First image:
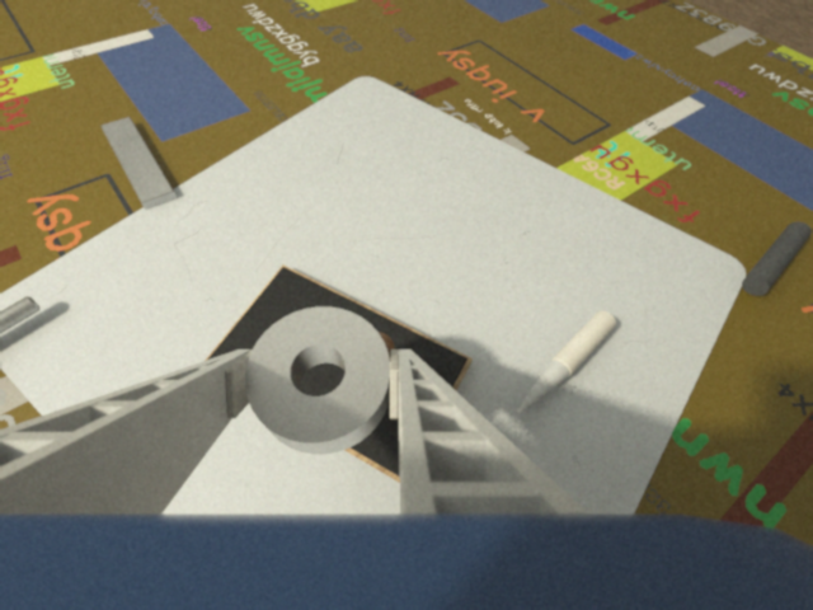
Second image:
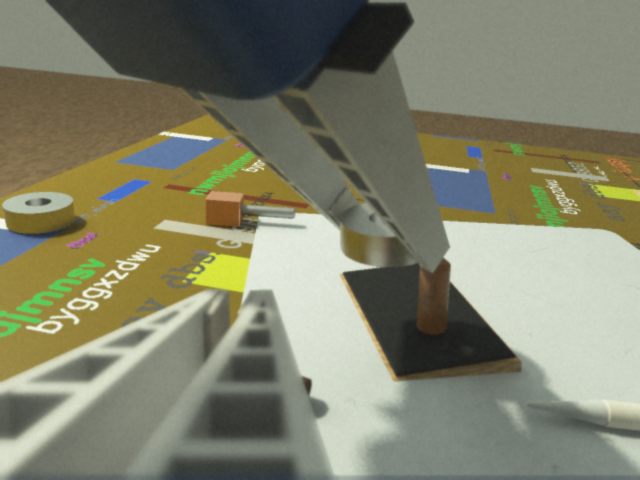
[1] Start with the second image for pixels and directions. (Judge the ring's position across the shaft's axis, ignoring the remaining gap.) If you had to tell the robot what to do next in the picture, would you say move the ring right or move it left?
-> I'd say move it right.
